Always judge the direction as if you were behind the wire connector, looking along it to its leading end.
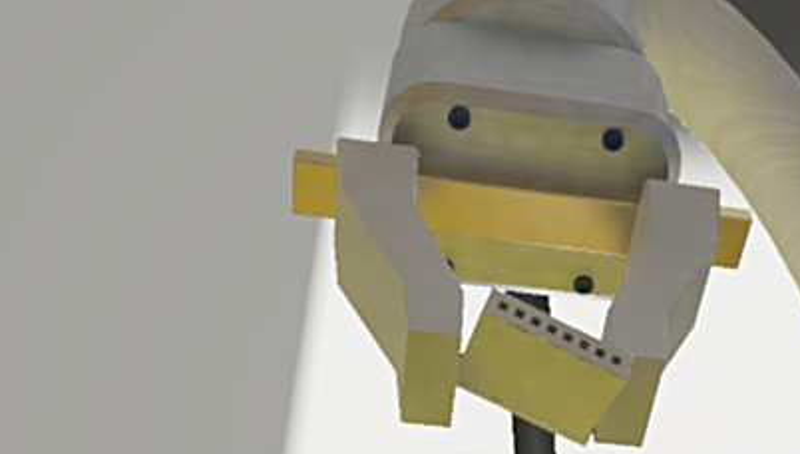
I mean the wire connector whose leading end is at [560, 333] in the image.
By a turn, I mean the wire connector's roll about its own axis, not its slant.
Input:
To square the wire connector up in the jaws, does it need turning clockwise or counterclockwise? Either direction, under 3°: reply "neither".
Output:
clockwise
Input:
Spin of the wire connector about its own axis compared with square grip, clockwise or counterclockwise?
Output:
counterclockwise
